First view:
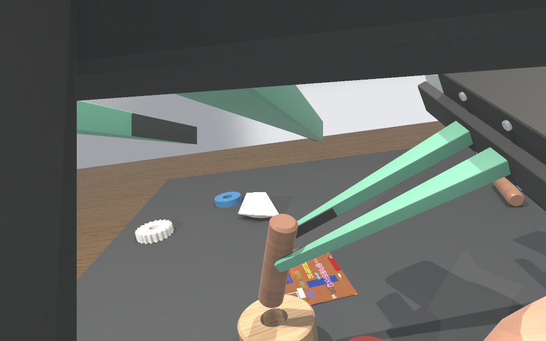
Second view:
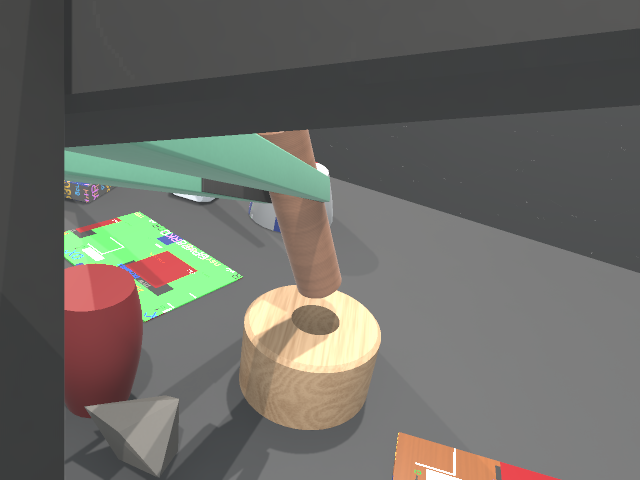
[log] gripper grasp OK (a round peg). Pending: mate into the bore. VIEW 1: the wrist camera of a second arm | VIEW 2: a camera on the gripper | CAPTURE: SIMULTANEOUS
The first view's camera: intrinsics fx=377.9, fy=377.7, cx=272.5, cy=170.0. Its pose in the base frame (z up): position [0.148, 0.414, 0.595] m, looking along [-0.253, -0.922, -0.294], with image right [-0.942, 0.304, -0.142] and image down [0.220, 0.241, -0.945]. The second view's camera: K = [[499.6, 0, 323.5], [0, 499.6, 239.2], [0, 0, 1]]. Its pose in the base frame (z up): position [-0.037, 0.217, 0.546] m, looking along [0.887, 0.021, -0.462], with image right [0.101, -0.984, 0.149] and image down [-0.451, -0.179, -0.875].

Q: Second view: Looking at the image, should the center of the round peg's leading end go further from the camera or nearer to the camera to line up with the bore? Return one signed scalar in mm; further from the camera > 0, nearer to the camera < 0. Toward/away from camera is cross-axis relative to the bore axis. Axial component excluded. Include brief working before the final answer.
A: The second view: tip at [320, 286], bore at [315, 319]
The first view: tip at [270, 299], bore at [274, 317]
Let g be the gap along the axis, d the offset away from the second view's camera, and s the offset to the right in the second view
s ≈ -0.4 mm
In the second view it looks 11.2 mm out along the axis: 0.8 g + 0.6 d = 11.2
In the first view it looks -0.2 mm across the axis (right is positive): -0.98 d - 0.21 s = -0.2
Solving: g = 13.8 mm, d = 0.3 mm
Answer: -0.3
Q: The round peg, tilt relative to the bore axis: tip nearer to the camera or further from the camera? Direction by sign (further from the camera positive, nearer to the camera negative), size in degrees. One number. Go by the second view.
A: 10
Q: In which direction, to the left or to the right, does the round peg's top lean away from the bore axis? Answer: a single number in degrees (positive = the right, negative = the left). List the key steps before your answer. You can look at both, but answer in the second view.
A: Tip at [320, 286]
50 mm back along its center line: [286, 156]
If it were straight, that would be at [344, 146]
The difference has a component of 54.6 px to the left
At about 3.43 px/mm, that's 54.6 / 3.43 = 15.9 mm
Its top leans asin(15.9 / 50) = 19° that way, so its tip points to the right
Answer: -19
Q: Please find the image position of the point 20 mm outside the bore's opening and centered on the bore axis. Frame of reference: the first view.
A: [269, 290]
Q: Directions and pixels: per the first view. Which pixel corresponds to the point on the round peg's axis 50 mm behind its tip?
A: [281, 238]
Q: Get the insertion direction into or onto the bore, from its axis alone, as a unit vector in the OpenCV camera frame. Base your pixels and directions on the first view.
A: [0.14, 0.95, 0.29]
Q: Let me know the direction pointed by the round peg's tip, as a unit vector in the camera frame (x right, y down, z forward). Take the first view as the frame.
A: [-0.12, 0.84, 0.52]
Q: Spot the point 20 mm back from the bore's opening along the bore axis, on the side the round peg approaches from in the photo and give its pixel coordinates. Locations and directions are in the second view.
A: [324, 271]
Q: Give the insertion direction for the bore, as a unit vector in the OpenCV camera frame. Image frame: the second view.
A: [-0.15, 0.87, 0.46]
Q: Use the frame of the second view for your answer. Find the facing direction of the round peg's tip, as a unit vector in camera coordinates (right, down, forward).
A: [0.19, 0.80, 0.57]
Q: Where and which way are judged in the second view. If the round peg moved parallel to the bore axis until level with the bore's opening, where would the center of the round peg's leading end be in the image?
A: [314, 318]
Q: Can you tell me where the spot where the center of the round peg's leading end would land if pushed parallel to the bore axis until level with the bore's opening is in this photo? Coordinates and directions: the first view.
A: [273, 317]
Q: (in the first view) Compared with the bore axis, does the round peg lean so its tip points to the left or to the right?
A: Left
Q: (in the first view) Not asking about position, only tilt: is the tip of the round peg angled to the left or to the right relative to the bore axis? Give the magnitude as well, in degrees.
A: Left, 13 degrees
